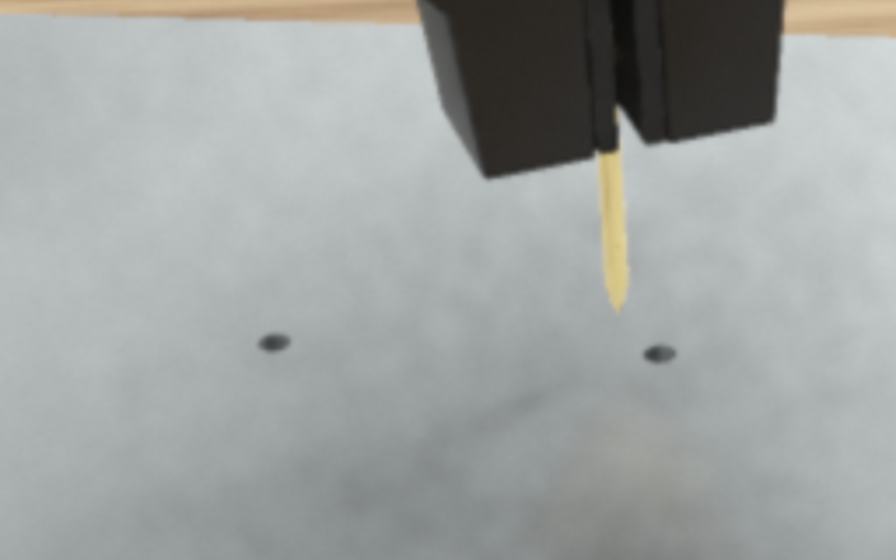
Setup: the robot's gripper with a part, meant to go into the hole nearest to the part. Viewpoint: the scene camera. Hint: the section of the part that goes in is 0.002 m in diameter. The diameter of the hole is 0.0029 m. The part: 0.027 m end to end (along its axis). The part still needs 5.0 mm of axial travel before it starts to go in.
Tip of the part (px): [618, 312]
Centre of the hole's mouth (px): [659, 354]
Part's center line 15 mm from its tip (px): [609, 164]
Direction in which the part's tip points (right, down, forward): [-0.02, 0.85, 0.53]
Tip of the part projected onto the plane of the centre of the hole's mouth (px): [621, 361]
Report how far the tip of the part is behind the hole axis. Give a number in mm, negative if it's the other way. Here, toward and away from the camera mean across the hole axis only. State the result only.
-0.8
